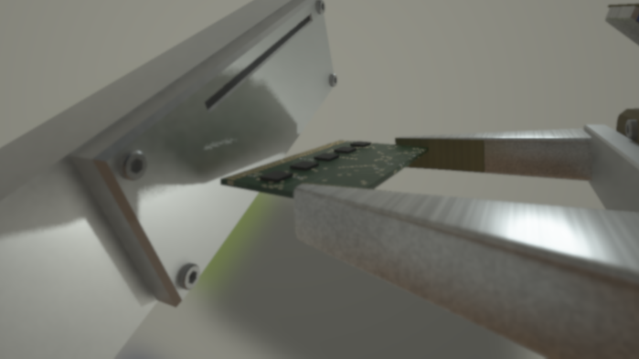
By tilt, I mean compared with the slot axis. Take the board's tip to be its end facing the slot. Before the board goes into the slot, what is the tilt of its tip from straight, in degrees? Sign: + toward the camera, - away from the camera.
-5°
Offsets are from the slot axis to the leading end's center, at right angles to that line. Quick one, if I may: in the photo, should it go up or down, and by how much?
Up, 35 mm
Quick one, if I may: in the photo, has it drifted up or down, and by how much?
Down, 35 mm
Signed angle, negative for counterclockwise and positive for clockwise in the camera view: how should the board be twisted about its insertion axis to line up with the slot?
-26°
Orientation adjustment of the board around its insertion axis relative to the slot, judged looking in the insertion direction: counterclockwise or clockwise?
counterclockwise
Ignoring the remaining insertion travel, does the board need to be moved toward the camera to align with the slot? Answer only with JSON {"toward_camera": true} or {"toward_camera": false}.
{"toward_camera": true}
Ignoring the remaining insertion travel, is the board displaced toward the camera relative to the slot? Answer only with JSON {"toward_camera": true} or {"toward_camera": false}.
{"toward_camera": false}
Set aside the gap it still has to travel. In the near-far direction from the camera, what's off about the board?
It's too far from the camera.
